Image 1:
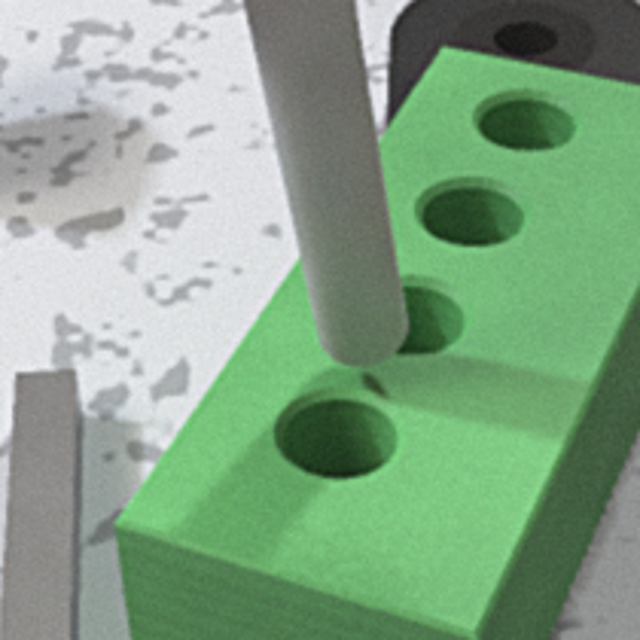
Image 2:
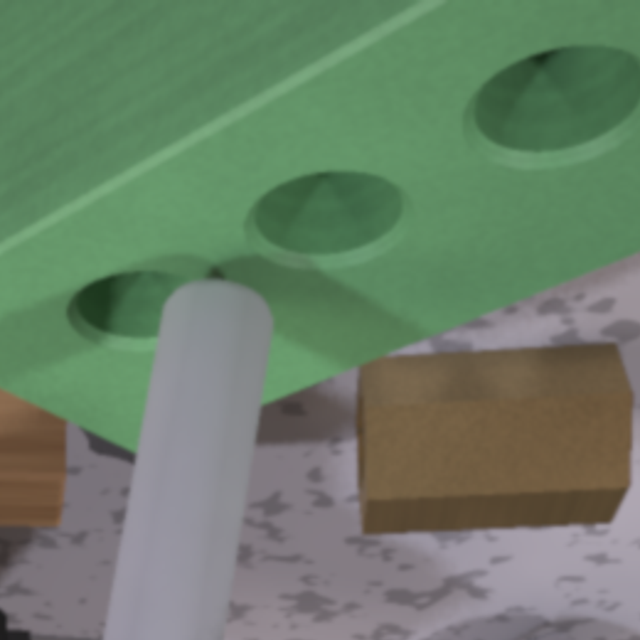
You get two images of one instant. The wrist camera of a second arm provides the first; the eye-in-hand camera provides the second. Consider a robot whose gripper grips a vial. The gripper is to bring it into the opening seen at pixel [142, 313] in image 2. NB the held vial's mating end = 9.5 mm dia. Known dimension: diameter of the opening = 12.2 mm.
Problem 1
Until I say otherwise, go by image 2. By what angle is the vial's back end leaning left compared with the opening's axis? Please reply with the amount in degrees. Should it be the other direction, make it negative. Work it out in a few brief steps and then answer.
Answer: Tip at [219, 308]
20 mm back along its center line: [183, 520]
If it were straight, that would be at [224, 525]
The difference has a component of 41.2 px left
At about 12.17 px/mm, that's 41.2 / 12.17 = 3.4 mm
Its back end leans asin(3.4 / 20) = 10° that way, so its tip points right
Answer: 10
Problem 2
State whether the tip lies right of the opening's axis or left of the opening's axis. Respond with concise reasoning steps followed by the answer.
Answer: Tip at [219, 308], opening at [142, 313]
Gap along the axis ≈ 4.3 mm
Pushed straight in, it lands at [218, 264]
Its miss has a component of 76.6 px right
Scale that way ≈ 11.25 px/mm
Offset = 76.6 / 11.25 = 6.8 mm
Answer: right
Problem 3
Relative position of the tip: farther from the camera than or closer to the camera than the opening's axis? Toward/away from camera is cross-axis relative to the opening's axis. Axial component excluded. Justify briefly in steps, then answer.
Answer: Image 2: tip at [219, 308], opening at [142, 313]
Image 1: tip at [364, 338], opening at [340, 432]
Let g be the gap along the axis, d the offset away from image 2's camera, and s the offset to the right in image 2
s ≈ 6.8 mm
In image 2 it looks -0.3 mm out along the axis: 0.86 g + 0.51 d - 0.01 s = -0.3
In image 1 it looks 10.0 mm out along the axis: 0.72 g - 0.61 d + 0.32 s = 10.0
Solving: g = 4.3 mm, d = -7.7 mm
Answer: closer
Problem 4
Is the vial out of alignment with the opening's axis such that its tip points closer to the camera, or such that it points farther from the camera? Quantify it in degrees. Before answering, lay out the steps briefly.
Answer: If it were straight, the vial would be seen about 59° from end-on
It's seen about 58° from end-on
Its back end leans 59 - 58 = 1° closer to the camera, so its tip points farther from the camera
Answer: 1 deg farther
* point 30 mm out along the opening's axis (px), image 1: [343, 188]
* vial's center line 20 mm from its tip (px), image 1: [335, 187]
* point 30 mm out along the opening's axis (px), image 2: [145, 623]
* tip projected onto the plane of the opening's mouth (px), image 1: [363, 368]
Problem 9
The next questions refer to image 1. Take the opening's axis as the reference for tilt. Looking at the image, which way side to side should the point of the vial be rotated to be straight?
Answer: Left
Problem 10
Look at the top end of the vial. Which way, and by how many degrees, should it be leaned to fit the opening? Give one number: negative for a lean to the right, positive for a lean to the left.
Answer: -9°
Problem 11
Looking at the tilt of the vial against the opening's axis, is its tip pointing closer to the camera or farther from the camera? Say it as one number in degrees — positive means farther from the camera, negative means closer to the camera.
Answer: 3
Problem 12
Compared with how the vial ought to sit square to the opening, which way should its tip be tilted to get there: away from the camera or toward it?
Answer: Toward it
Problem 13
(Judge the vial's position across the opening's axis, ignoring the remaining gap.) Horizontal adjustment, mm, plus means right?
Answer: -2.3 mm
